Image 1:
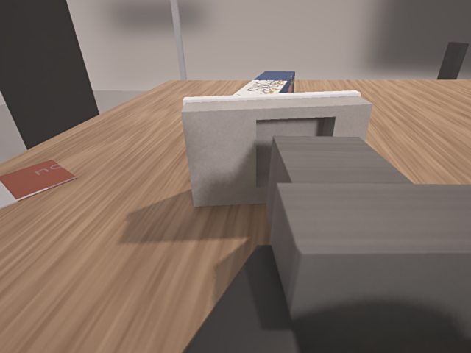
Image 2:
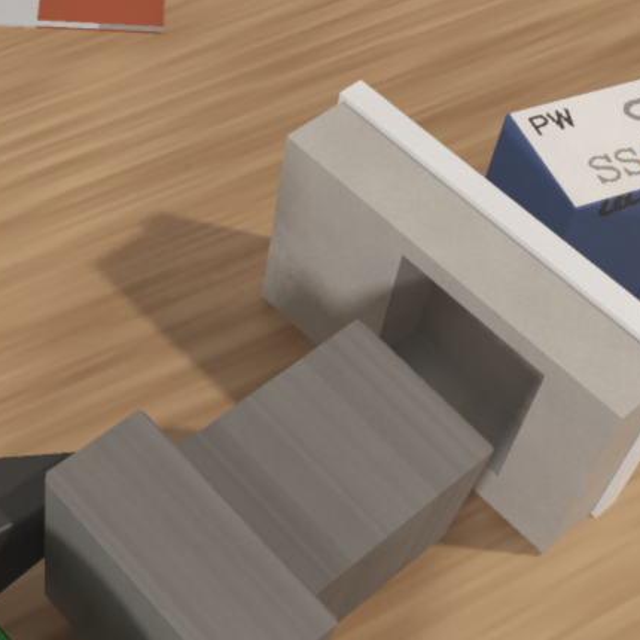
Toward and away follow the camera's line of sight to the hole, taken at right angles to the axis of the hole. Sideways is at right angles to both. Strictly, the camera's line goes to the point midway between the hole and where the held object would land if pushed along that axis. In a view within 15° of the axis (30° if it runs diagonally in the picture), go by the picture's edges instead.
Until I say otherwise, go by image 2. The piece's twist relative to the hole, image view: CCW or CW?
CW
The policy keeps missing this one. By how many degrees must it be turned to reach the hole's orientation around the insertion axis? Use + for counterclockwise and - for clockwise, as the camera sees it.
3°
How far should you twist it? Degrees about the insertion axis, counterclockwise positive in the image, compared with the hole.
+3
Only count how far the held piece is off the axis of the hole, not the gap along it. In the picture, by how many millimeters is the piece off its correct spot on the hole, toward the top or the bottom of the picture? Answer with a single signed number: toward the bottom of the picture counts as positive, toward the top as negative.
+4 mm
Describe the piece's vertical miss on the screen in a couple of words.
Too far down
